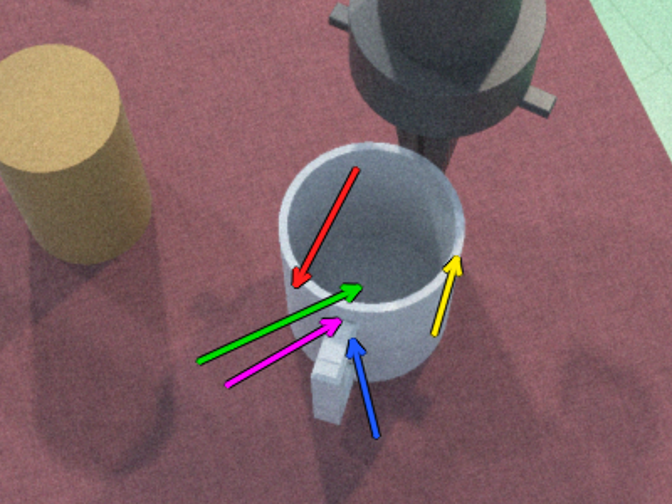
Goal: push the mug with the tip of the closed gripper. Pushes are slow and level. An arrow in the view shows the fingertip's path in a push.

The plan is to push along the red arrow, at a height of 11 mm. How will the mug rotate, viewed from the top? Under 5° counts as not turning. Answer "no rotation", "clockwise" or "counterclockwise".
counterclockwise
